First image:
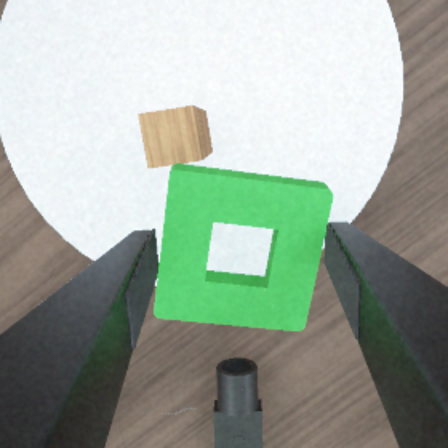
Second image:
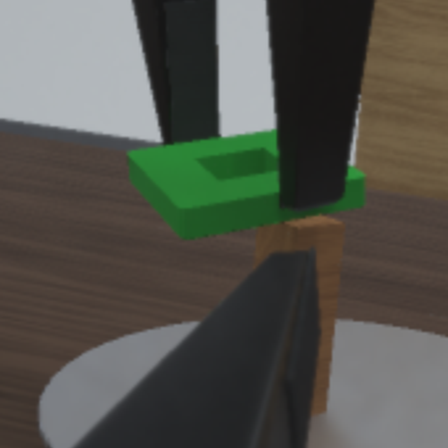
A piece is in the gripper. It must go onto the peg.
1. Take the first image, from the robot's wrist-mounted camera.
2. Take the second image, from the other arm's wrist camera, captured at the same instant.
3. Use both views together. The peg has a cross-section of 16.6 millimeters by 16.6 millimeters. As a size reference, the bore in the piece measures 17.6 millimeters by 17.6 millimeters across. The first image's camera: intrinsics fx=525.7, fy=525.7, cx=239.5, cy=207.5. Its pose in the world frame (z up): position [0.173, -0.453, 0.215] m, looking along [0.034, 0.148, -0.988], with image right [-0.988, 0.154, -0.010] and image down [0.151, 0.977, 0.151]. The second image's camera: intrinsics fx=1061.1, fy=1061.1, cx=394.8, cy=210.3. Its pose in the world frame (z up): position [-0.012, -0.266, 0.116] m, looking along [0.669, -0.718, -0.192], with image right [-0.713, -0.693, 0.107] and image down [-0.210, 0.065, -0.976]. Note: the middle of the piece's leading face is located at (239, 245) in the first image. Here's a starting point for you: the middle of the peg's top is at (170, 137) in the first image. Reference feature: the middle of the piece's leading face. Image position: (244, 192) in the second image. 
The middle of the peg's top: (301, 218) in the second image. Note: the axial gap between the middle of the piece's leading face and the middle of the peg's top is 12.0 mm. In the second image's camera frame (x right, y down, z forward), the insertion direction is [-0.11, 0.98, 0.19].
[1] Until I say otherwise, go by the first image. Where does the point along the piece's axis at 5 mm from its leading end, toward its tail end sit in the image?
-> (240, 252)
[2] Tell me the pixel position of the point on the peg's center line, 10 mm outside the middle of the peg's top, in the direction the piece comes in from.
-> (165, 138)
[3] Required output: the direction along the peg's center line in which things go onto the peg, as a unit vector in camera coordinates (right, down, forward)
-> [0.01, -0.15, 0.99]
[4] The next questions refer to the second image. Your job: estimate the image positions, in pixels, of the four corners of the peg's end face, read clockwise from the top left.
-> (257, 213), (304, 209), (345, 222), (298, 227)
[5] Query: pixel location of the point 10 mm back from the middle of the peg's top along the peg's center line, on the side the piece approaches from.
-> (305, 181)
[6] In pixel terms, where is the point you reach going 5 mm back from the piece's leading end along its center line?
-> (243, 172)
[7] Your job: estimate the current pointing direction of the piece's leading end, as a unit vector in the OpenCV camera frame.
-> [0.00, 0.93, 0.37]
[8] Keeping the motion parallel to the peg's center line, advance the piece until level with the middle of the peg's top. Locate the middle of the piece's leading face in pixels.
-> (240, 242)
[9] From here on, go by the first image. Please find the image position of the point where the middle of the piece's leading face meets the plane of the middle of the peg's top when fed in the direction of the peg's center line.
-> (239, 236)
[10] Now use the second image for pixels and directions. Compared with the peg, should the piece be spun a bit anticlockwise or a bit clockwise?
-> anticlockwise
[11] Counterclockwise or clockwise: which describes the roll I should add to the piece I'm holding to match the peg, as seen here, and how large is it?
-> Counterclockwise, 17°.
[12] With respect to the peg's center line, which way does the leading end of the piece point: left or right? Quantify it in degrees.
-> Right, 7°
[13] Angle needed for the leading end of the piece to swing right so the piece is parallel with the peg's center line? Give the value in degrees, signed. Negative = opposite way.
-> -7
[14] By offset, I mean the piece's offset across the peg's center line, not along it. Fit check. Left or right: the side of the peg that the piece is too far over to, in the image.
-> Left
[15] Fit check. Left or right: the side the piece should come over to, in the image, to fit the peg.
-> Right
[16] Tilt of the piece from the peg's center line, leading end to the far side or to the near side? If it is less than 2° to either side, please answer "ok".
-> Far side
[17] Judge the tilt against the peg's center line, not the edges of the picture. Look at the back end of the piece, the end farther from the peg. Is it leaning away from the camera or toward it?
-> Toward it
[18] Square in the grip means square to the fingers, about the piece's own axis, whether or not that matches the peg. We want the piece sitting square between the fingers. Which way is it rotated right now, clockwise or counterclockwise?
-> Right now it's rotated clockwise, by 11°.
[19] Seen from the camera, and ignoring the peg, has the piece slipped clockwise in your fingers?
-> Yes
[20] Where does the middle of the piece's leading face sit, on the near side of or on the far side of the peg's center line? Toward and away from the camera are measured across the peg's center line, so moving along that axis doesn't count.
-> Near side
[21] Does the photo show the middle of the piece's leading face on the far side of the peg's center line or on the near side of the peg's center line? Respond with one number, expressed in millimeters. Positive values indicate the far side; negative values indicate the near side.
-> -33
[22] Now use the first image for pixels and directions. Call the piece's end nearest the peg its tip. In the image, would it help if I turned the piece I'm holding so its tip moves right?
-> Yes
